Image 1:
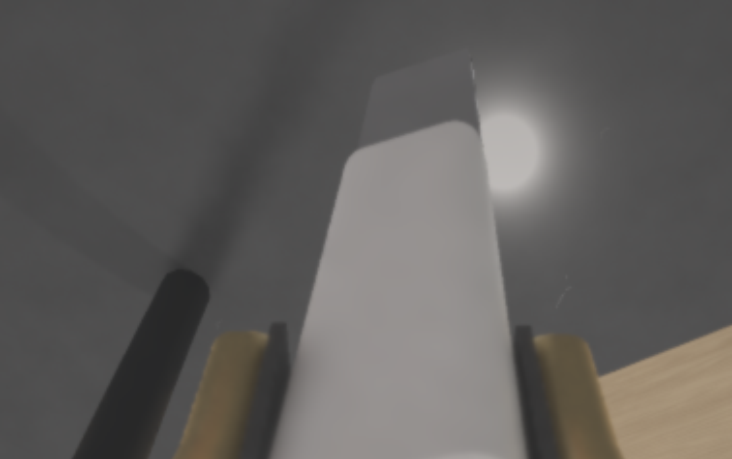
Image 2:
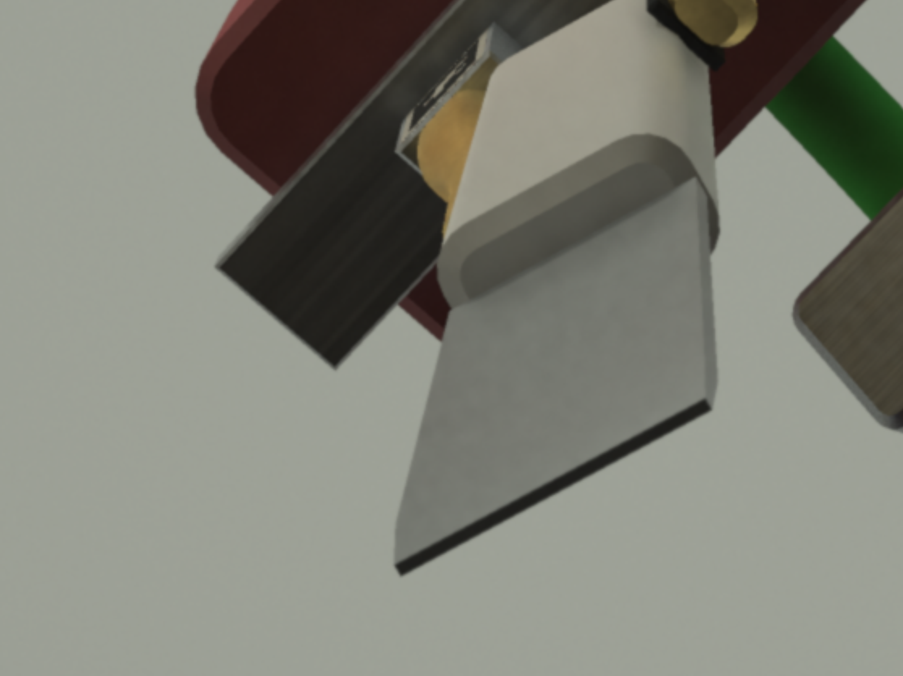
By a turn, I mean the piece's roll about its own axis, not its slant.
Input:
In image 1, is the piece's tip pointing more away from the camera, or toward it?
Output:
Away
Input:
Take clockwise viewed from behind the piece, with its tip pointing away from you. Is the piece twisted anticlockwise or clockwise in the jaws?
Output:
Anticlockwise
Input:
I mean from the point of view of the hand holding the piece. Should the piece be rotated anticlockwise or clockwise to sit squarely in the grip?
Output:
Clockwise
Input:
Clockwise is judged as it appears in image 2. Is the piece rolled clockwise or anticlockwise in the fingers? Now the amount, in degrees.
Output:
Clockwise, 18 deg
